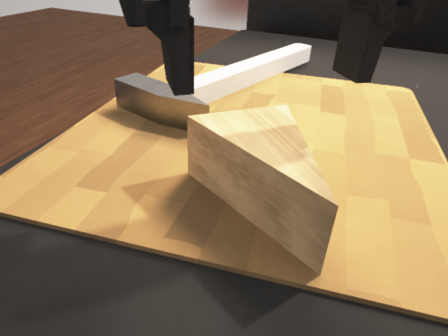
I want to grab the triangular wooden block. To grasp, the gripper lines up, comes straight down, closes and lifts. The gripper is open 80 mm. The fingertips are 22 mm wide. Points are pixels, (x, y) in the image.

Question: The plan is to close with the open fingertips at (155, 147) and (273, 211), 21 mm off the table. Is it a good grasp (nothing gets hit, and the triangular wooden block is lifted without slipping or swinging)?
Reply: No.
